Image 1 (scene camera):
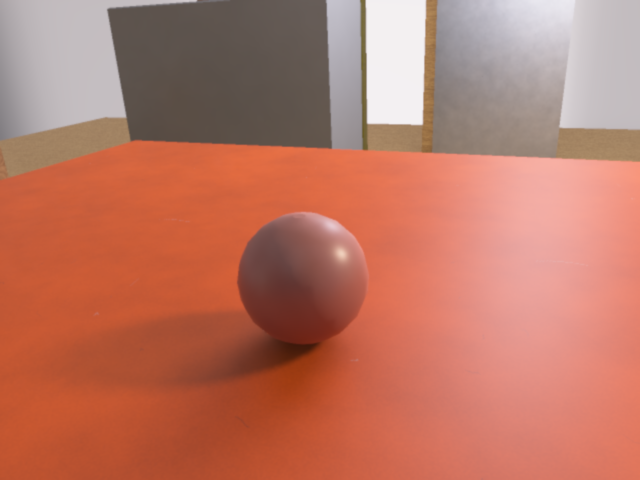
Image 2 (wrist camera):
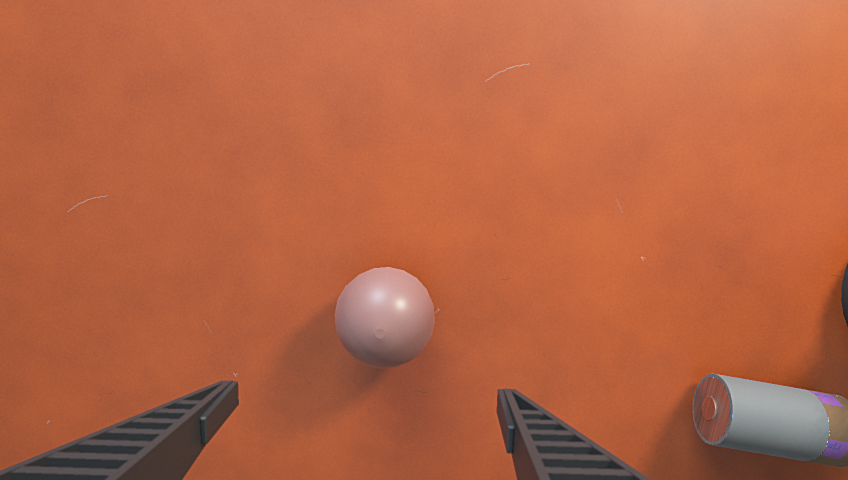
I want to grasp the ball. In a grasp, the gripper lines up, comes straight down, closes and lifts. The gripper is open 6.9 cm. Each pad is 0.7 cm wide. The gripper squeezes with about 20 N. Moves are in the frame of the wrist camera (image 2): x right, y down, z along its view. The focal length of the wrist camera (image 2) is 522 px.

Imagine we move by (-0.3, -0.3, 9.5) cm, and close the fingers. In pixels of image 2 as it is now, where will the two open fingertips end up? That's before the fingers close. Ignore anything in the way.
(307, 325) and (460, 329)

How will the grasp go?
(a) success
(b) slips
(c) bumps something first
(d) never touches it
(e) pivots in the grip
a

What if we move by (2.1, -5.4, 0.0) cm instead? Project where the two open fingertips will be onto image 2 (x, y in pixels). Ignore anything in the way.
(315, 192) and (573, 198)

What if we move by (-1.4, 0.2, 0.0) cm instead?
(188, 399) and (445, 407)
